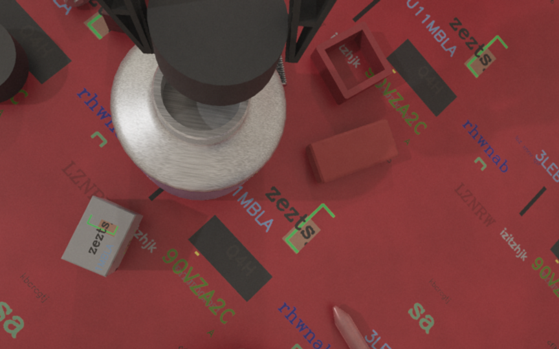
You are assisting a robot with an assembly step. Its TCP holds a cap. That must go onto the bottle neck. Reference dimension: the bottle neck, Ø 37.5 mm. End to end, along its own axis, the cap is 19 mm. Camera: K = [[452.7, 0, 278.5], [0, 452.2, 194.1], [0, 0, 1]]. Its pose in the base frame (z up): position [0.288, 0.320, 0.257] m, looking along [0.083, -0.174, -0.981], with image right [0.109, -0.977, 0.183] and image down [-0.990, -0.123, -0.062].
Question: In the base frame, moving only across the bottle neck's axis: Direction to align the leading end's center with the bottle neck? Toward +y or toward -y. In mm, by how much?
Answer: +y, 3.6 mm
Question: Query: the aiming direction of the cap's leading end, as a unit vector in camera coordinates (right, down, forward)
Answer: [-0.17, 0.13, 0.98]
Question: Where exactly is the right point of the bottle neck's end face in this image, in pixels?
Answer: (249, 96)
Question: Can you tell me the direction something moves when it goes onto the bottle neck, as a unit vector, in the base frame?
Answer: [0.00, 0.00, -1.00]
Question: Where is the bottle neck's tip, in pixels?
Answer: (202, 90)
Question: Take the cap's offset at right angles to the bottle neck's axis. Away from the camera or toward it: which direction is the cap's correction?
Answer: Toward the camera.
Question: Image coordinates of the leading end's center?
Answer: (217, 46)
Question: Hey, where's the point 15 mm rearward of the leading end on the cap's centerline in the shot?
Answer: (219, 24)
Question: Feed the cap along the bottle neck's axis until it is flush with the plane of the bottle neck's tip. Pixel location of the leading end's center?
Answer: (214, 67)
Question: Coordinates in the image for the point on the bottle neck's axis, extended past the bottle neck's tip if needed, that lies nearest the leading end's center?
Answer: (203, 72)
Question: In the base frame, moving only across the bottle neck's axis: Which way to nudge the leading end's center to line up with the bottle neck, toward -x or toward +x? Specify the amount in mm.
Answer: -x, 9.6 mm
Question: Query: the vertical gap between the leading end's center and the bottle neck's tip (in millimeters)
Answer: 21.2 mm
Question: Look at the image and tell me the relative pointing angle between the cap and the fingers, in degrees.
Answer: 17 deg
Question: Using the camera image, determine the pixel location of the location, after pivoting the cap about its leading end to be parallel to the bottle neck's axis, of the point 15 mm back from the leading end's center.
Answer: (220, 27)
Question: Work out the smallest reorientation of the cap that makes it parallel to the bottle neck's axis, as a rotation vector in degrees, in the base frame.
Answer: [1, -4, 0]
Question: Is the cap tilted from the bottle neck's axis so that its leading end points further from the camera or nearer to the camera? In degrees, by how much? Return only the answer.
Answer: nearer, 4 deg
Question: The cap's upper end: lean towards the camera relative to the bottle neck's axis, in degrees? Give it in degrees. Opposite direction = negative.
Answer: -4
